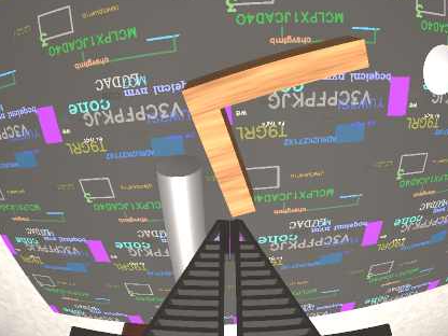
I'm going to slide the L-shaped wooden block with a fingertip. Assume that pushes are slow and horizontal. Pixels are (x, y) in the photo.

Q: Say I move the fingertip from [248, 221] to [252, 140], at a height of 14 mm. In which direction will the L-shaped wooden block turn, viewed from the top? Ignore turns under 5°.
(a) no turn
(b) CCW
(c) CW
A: a
